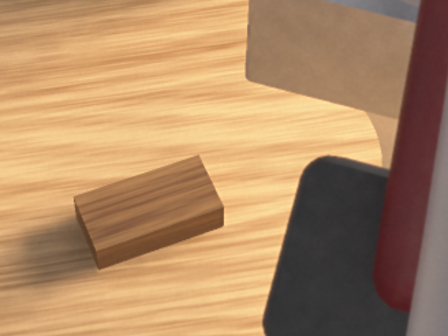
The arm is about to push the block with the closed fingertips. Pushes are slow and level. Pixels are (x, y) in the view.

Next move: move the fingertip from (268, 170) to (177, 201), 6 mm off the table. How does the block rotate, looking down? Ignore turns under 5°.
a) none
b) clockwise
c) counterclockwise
a
